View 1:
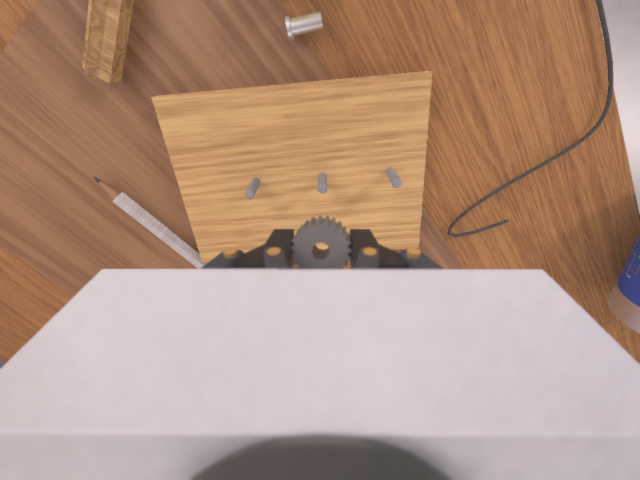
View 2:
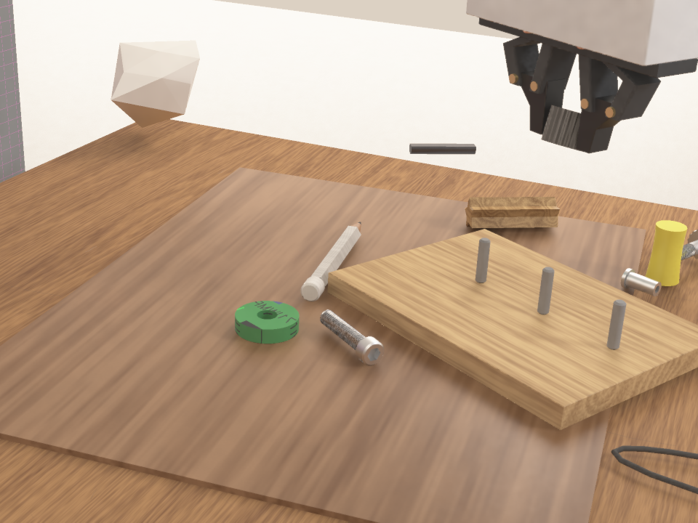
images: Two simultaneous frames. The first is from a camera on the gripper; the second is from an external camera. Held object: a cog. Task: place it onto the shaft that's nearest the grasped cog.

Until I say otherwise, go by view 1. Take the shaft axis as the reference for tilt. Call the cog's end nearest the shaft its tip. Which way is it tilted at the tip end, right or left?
right
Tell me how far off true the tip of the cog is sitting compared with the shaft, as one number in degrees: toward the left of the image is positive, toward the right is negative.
-3°
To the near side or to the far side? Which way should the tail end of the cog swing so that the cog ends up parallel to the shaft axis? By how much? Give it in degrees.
far side, 17 deg
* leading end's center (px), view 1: (322, 241)
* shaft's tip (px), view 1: (322, 189)
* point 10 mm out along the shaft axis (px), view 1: (322, 195)
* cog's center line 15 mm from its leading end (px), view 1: (320, 250)
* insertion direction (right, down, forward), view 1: [0.01, -0.49, 0.87]
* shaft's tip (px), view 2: (548, 268)
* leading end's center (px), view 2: (565, 146)
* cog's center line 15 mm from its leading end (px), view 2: (574, 115)
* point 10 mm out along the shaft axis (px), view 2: (551, 249)
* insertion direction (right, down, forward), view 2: [-0.05, 0.91, 0.40]
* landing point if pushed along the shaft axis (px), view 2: (548, 268)
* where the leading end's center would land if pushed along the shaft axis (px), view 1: (322, 189)
